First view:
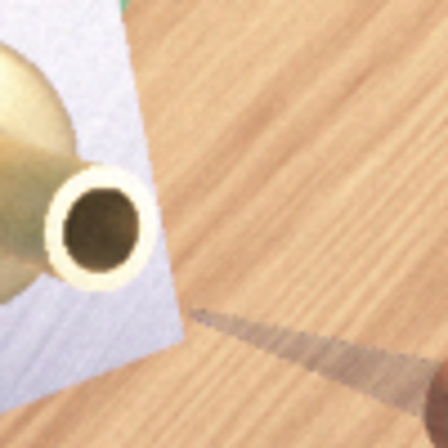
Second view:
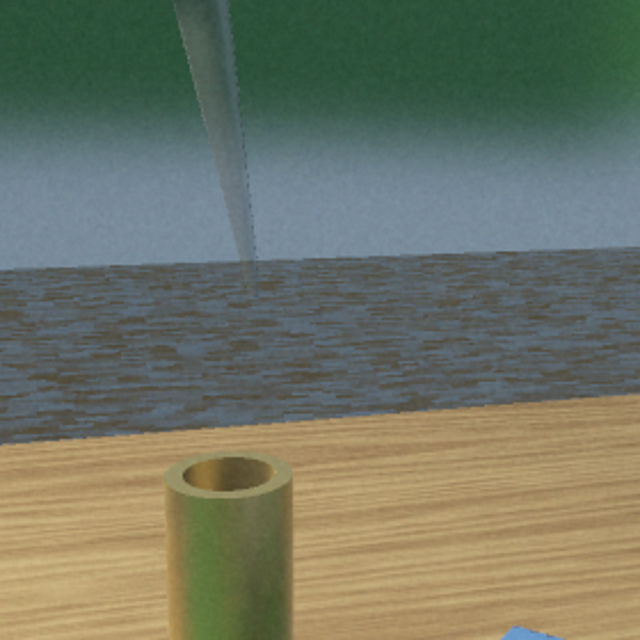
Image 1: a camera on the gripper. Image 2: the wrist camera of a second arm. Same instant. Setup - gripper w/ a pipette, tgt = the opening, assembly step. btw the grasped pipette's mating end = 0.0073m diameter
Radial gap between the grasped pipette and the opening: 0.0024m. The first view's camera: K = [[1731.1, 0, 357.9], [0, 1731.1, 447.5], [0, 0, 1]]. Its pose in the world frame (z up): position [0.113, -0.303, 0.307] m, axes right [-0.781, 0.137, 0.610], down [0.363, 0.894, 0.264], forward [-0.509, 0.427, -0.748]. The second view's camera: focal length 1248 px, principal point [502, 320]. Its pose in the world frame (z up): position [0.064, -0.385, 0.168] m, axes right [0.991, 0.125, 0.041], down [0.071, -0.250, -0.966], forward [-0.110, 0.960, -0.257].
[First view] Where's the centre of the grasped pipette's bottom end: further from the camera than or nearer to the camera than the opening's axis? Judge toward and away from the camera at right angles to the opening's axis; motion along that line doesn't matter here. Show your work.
The first view: tip at [191, 312], opening at [102, 229]
The second view: tip at [255, 295], opening at [229, 473]
Let g be the gap along the axis, d the offset away from the first view's camera, and s the offset downward in the first view
s ≈ 6.2 mm
In the first view it looks 13.6 mm out along the axis: 0.52 g + 0.85 d - 0.02 s = 13.6
In the second view it looks 23.4 mm out along the axis: 0.93 g + 0.3 d + 0.22 s = 23.4
Solving: g = 23.0 mm, d = 2.1 mm
Final answer: Further
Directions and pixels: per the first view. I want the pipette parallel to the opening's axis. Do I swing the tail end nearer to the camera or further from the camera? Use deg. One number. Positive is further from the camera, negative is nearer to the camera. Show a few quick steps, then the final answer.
Tip at [191, 312]
30 mm back along its center line: [378, 373]
If it were straight, that would be at [335, 367]
The difference has a component of 47.3 px further from the camera
At about 6.68 px/mm, that's 47.3 / 6.68 = 7.1 mm
Its tail end leans asin(7.1 / 30) = 14° that way, so its tip points nearer to the camera
Final answer: -14
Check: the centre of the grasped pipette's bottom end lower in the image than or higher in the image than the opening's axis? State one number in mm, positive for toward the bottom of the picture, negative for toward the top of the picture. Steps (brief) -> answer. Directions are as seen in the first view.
Tip at [191, 312], opening at [102, 229]
Gap along the axis ≈ 23.0 mm
Pushed straight in, it lands at [99, 277]
Its miss has a component of 45.8 px toward the bottom of the picture
Scale that way ≈ 7.45 px/mm
Offset = 45.8 / 7.45 = 6.1 mm
Final answer: 6.1
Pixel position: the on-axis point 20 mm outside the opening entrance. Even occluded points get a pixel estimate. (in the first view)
[181, 256]
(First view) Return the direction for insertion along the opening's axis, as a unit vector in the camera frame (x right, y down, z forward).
[-0.61, -0.26, 0.75]
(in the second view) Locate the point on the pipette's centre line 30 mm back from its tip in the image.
[213, 69]
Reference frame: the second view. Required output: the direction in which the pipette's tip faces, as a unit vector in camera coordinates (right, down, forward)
[0.16, 0.98, 0.12]
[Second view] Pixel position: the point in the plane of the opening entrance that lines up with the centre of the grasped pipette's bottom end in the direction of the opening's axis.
[257, 458]
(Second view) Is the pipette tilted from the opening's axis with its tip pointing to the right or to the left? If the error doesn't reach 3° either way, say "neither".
Right
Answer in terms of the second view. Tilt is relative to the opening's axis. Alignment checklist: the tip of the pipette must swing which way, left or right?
left
